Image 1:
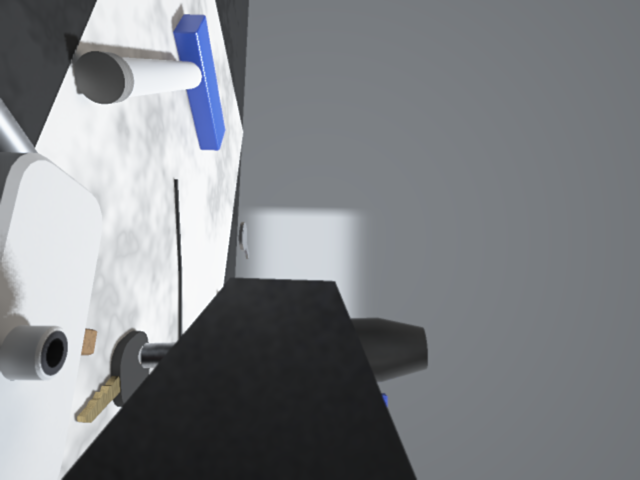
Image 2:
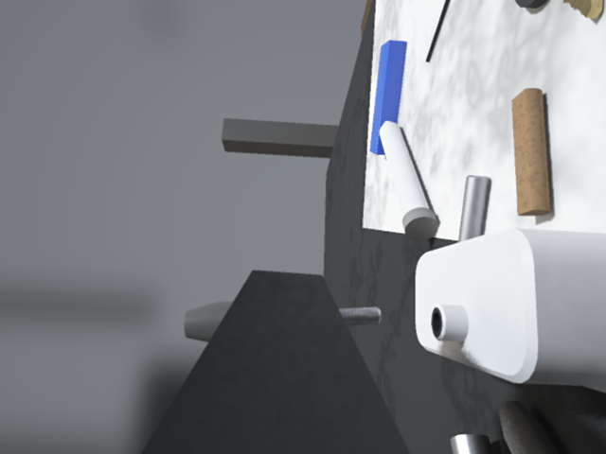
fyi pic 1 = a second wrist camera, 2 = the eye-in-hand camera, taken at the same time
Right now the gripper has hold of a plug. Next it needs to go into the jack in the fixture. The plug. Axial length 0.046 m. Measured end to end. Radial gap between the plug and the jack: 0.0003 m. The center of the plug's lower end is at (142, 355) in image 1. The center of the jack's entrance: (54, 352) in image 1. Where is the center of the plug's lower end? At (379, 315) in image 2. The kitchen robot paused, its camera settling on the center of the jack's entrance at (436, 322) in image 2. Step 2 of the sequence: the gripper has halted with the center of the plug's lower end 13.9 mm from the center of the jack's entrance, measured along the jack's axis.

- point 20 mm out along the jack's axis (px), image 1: (178, 354)
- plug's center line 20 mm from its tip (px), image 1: (263, 352)
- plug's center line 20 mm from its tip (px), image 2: (295, 319)
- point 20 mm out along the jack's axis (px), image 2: (353, 318)
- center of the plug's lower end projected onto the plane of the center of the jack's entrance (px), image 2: (437, 318)
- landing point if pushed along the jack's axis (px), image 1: (58, 354)
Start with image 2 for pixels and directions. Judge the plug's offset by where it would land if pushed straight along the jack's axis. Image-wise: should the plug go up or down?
Down
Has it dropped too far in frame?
No
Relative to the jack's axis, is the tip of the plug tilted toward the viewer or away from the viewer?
toward
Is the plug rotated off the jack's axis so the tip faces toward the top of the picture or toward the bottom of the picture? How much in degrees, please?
5 degrees up
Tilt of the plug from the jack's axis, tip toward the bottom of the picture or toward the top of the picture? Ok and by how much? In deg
5 degrees up
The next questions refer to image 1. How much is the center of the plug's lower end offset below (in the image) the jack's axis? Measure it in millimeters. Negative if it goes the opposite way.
0.2
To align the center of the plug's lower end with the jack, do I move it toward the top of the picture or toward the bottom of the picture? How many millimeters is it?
0.2 mm up
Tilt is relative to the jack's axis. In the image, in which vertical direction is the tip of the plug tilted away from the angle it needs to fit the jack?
Down
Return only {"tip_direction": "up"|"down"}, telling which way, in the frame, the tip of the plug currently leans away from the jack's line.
{"tip_direction": "down"}
